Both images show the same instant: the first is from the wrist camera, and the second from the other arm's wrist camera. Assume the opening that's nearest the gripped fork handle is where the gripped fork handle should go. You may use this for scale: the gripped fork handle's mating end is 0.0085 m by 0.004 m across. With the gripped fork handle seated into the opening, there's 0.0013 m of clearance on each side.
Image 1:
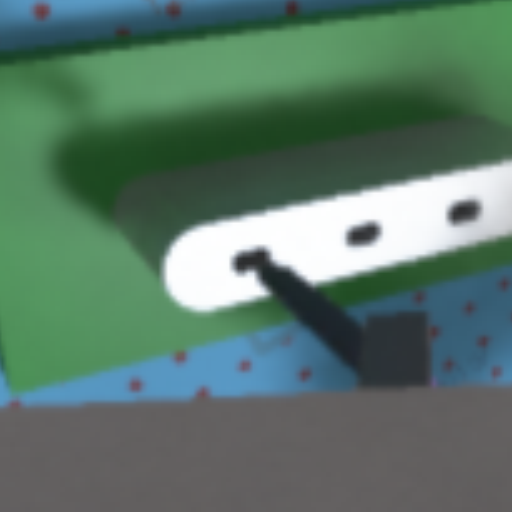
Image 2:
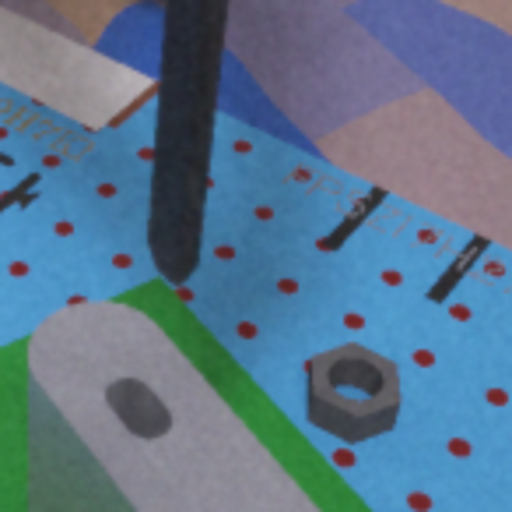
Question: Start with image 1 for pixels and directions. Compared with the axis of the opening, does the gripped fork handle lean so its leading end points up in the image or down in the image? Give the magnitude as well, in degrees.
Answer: 0°
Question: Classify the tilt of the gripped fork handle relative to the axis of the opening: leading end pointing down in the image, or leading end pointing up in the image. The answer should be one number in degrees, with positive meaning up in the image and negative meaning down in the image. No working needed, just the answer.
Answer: 0
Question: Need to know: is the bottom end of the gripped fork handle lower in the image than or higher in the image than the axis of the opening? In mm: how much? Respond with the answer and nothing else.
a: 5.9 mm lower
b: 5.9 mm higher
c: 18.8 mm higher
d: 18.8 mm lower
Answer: b
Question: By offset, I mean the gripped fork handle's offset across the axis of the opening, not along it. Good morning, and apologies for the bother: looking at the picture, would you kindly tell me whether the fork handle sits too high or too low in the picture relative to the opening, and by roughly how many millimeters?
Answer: Too high, by 5.9 mm
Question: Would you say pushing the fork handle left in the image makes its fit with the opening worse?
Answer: Yes
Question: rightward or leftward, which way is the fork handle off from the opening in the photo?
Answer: leftward
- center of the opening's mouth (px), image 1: (252, 260)
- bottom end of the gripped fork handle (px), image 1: (267, 268)
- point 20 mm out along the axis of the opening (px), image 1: (284, 290)
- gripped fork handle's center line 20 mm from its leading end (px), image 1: (305, 301)
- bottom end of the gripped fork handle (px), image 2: (170, 272)
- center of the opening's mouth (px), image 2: (138, 407)
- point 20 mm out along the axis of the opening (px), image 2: (146, 307)
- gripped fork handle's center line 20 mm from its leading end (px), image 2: (181, 156)
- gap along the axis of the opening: 20.0 mm
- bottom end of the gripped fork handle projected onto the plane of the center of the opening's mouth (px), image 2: (160, 373)
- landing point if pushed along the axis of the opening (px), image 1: (235, 239)
